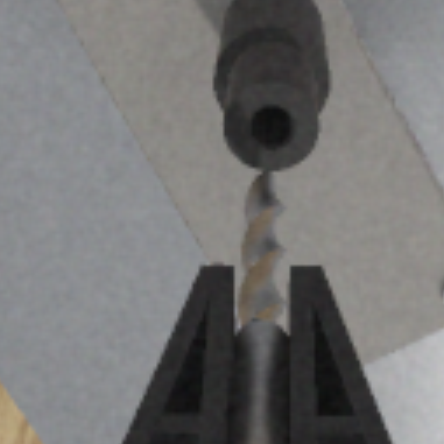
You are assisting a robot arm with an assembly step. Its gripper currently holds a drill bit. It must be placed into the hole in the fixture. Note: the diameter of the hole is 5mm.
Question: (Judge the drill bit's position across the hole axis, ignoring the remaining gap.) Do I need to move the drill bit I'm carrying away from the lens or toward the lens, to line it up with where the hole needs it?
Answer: I need to move it toward the lens.

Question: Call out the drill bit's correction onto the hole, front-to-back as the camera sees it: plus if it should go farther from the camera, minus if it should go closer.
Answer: -6 mm

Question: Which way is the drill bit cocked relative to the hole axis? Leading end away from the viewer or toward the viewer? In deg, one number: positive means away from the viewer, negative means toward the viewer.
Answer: 0

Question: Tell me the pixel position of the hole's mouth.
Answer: (271, 127)

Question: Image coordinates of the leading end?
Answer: (265, 187)

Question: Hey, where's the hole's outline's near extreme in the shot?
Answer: (271, 107)

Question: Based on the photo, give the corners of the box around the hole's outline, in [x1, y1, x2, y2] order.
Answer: [249, 107, 292, 146]

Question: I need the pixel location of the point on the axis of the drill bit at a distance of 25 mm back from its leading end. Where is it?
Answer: (263, 281)

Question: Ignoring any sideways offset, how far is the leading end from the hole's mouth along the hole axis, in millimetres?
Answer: 3 mm

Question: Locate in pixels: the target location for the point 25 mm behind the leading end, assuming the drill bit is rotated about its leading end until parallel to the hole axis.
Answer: (263, 281)
